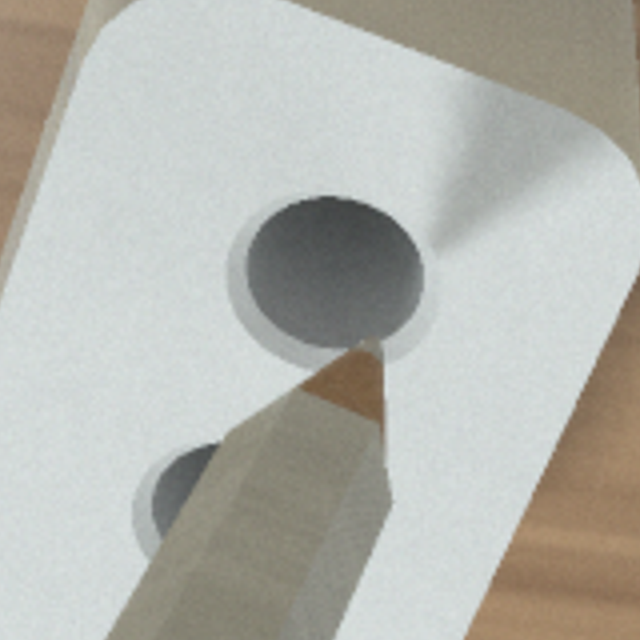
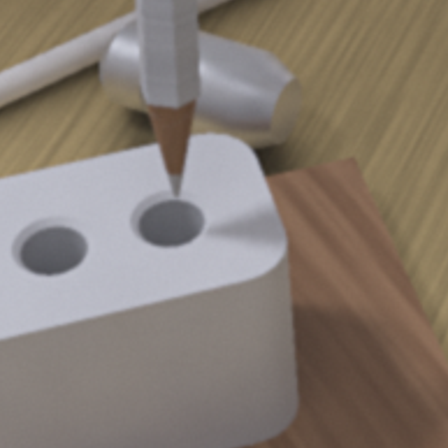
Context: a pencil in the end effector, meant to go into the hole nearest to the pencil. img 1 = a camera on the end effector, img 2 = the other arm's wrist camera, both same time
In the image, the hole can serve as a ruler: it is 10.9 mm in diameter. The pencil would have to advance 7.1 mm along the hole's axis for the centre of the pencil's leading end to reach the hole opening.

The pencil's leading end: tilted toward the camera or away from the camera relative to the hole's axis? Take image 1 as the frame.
Away

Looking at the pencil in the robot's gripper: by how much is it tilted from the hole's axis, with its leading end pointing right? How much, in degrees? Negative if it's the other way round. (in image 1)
9

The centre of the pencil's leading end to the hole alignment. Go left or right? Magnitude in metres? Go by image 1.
Left, 0.003 m

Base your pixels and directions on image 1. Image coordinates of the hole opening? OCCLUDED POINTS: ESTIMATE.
(334, 283)

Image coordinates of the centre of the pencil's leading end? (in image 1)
(374, 342)

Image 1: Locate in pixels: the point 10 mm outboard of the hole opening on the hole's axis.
(326, 365)

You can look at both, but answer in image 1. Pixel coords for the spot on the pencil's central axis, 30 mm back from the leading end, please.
(265, 557)

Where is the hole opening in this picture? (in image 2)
(171, 218)

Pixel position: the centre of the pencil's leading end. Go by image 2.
(176, 195)

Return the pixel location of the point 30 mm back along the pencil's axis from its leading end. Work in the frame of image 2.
(167, 27)

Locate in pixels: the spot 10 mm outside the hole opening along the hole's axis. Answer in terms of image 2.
(165, 173)

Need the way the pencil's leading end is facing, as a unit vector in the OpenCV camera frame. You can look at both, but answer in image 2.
[0.01, 0.88, 0.47]

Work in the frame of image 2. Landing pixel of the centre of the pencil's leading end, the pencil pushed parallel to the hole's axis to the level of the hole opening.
(180, 227)

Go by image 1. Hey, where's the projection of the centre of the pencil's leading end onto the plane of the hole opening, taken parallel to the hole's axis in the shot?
(379, 285)
